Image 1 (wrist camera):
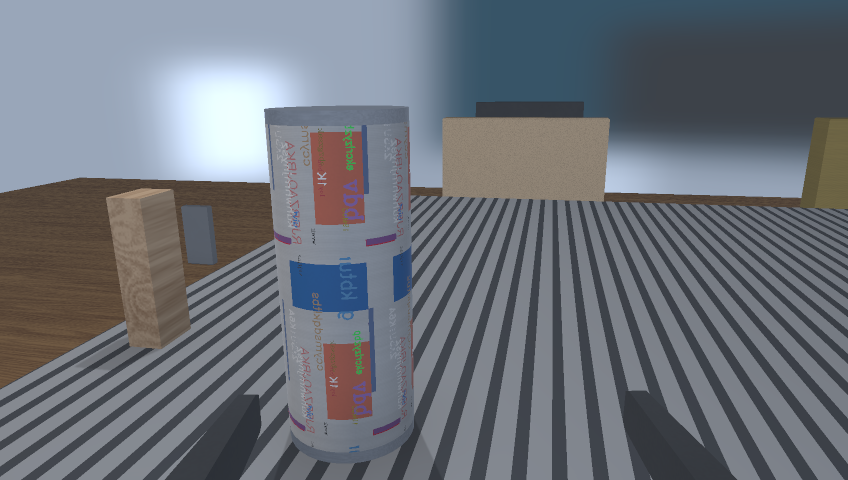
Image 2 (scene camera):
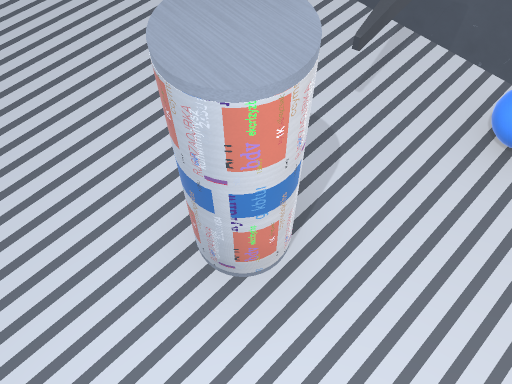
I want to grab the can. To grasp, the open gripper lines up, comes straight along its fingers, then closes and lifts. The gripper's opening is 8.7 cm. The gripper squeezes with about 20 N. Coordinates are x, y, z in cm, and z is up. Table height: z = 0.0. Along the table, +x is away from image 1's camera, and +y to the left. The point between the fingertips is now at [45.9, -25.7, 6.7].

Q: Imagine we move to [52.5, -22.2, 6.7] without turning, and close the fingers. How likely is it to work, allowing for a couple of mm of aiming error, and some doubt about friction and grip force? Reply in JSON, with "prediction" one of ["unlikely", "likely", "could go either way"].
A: {"prediction": "unlikely"}

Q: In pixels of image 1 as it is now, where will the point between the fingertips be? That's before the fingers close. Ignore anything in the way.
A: [339, 304]
